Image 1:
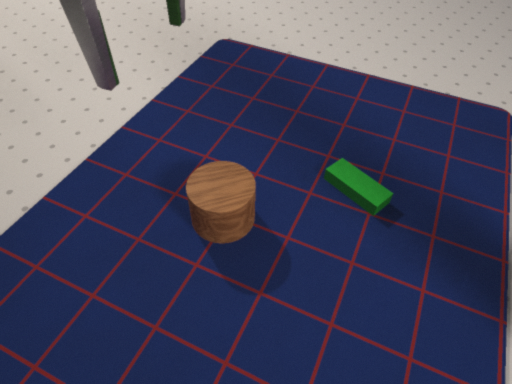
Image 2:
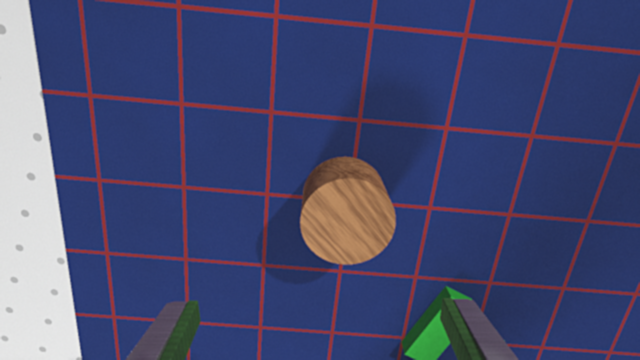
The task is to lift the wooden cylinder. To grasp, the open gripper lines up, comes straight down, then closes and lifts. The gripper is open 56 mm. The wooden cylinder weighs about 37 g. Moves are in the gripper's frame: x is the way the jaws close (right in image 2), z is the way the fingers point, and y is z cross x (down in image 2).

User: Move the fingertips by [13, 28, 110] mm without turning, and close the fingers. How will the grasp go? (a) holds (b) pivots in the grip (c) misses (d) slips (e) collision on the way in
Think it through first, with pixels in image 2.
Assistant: Open fingertips: [290, 215] and [398, 214]
Their height above the table: 24 mm
Way in: clear.
The fingers overlap it by 11 mm from their tips.
Width at the pads: 46 mm
Once gripped, the pads press on it head-on.
Weight: about 37 g
Center of mass: [345, 208], 1 mm horizontally from the middle of where it's gripped
The pads can hold that.
Answer: a

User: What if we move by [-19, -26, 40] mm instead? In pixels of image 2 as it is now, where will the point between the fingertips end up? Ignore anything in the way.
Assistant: [255, 154]

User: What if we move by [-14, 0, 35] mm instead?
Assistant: [274, 236]
